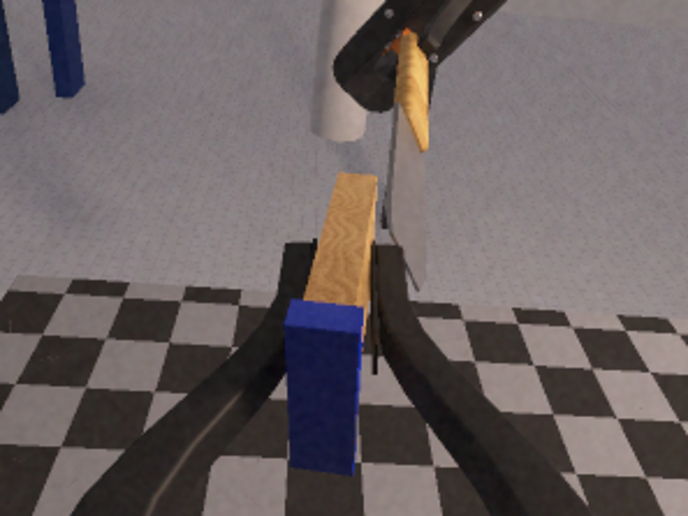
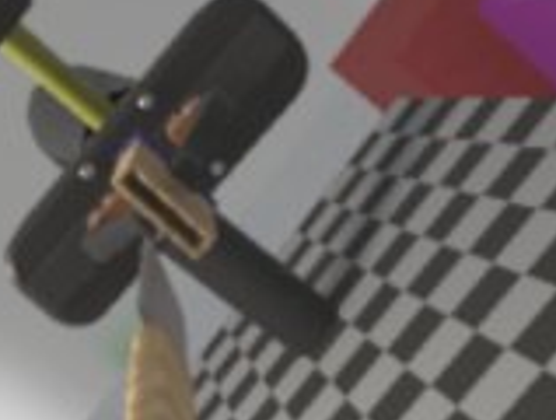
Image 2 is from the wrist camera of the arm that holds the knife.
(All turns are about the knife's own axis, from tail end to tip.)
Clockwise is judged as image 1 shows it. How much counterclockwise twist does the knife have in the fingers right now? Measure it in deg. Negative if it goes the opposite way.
-25.1

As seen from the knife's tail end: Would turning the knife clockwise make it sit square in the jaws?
Yes

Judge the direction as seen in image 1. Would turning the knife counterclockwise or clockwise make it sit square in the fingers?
Counterclockwise

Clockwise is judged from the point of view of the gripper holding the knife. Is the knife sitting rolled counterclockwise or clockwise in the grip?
Counterclockwise
